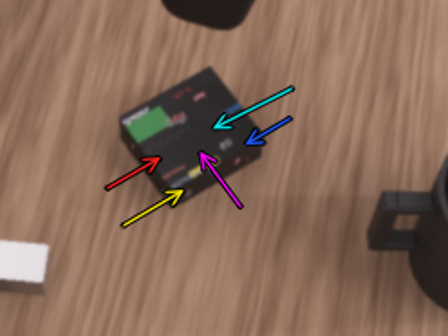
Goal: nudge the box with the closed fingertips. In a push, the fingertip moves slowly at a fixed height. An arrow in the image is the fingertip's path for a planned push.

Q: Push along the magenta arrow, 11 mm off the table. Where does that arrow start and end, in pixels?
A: From (240, 206) to (201, 153)

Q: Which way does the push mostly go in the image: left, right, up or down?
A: up

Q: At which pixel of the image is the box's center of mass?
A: (191, 137)

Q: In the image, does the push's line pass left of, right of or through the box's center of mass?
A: Through it

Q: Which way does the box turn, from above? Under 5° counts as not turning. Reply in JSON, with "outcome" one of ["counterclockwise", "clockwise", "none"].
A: {"outcome": "none"}
